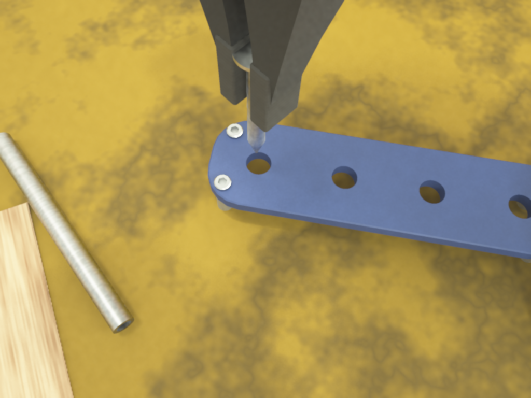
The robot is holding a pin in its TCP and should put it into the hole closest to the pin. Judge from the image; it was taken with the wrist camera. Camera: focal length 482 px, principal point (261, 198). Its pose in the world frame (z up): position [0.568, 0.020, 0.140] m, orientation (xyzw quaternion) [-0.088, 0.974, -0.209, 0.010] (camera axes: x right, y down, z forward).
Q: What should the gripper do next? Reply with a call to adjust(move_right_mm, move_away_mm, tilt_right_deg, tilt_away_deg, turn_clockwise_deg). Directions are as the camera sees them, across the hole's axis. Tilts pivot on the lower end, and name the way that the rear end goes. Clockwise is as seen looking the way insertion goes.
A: adjust(0.7, 0.7, 0, 0, 0)

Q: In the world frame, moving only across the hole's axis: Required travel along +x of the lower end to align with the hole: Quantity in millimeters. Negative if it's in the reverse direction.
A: -0.6

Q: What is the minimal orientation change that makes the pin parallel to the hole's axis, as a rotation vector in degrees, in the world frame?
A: [0, 0, 0]

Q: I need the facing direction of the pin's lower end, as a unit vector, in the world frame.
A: [0.00, 0.00, -1.00]
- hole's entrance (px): (258, 163)
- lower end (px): (256, 152)
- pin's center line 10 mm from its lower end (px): (256, 133)
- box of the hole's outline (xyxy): [245, 152, 271, 174]
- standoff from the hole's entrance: 7.8 mm
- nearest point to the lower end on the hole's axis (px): (258, 149)
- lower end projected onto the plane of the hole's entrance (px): (256, 165)
